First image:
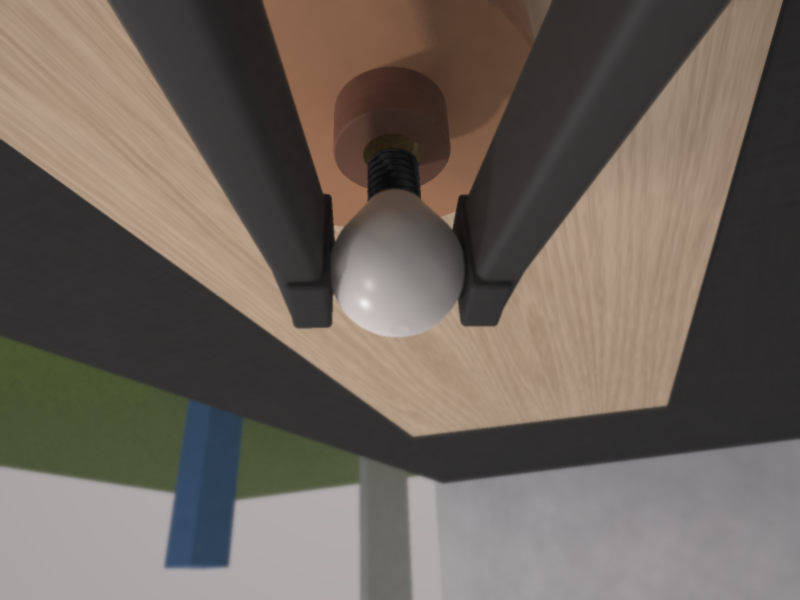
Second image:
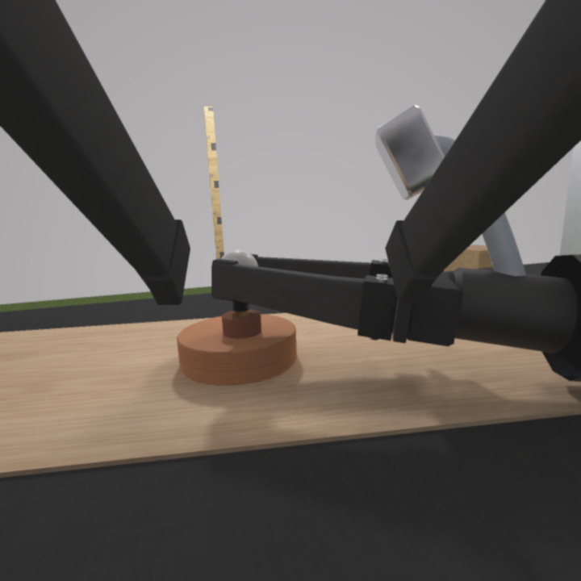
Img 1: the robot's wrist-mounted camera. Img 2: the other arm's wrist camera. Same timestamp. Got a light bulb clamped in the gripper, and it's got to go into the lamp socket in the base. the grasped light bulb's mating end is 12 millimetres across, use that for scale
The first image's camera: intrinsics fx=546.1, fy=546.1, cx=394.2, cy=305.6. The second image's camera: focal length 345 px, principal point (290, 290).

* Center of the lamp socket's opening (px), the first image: (392, 155)
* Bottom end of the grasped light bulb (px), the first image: (392, 165)
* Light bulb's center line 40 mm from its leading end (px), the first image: (399, 323)
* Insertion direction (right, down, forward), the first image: [-0.03, -0.89, 0.46]
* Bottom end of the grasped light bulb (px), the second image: (240, 310)
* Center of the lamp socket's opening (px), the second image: (241, 314)
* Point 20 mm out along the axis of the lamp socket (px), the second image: (239, 286)
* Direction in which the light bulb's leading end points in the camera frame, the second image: [0.04, 0.98, 0.21]
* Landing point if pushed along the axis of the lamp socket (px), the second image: (241, 314)
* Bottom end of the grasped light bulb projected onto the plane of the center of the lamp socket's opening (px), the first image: (392, 155)
